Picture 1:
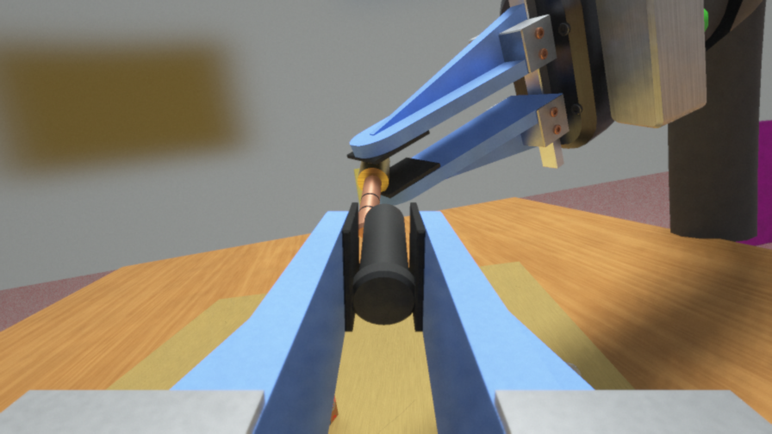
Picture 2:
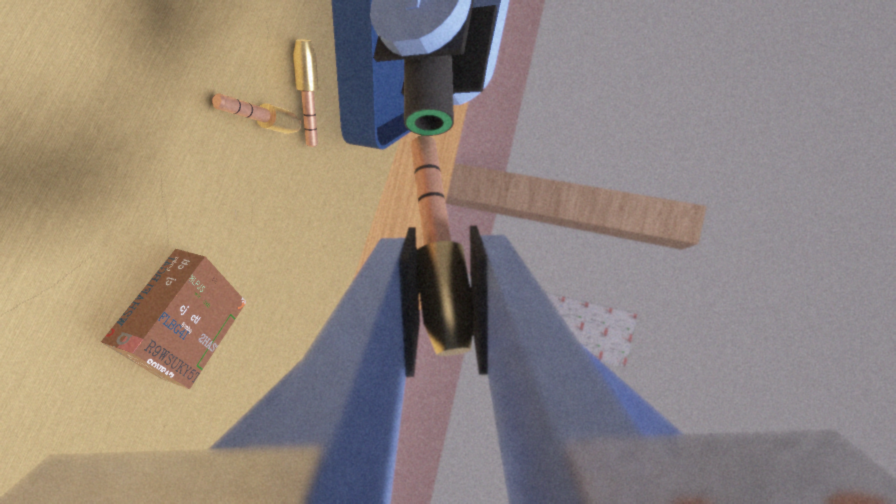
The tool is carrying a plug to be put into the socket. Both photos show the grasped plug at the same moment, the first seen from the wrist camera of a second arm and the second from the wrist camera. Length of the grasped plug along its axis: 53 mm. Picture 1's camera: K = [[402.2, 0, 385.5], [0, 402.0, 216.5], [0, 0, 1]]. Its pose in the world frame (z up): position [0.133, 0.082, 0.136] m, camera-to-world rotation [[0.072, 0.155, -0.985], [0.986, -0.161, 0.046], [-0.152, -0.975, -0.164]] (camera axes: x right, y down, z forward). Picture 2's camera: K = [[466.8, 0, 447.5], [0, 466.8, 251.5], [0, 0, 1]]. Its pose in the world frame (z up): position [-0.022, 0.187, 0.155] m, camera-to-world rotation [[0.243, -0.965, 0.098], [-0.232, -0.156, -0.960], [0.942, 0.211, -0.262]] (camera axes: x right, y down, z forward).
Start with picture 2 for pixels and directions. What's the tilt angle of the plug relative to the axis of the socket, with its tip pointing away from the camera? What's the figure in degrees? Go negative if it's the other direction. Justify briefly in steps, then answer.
If it were straight, the plug would be seen about 60° from end-on
It's seen about 55° from end-on
Its tail end leans 60 - 55 = 5° towards the camera, so its tip points away from the camera
So: 5
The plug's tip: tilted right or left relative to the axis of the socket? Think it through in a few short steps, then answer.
Tip at [422, 140]
50 mm back along its center line: [451, 338]
If it were straight, that would be at [425, 344]
The difference has a component of 25.8 px right
At about 4.66 px/mm, that's 25.8 / 4.66 = 5.5 mm
Its tail end leans asin(5.5 / 50) = 6° that way, so its tip points left
So: left
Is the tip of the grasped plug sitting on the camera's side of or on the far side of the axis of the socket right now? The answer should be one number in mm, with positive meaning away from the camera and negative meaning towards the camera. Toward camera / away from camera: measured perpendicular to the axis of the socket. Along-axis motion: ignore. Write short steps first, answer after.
Picture 2: tip at [422, 140], socket at [429, 122]
Picture 1: tip at [365, 232], socket at [384, 221]
Let g be the gap along the axis, d the offset away from picture 2's camera, and s the offset to the right in picture 2
s ≈ -1.7 mm
In picture 2 it looks 4.2 mm out along the axis: 0.85 g + 0.53 d = 4.2
In picture 1 it looks -5.5 mm across the axis (right is positive): -0.92 d - 0.4 s = -5.5
Solving: g = 0.8 mm, d = 6.7 mm
So: 6.7
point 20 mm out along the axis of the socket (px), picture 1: [384, 193]
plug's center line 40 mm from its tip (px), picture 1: [374, 168]
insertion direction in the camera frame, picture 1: [0.00, 0.46, -0.89]
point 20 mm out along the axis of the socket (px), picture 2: [430, 201]
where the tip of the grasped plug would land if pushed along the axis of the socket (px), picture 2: [422, 137]
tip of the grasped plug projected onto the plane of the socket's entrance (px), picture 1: [365, 234]
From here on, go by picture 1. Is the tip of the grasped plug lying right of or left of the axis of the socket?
left
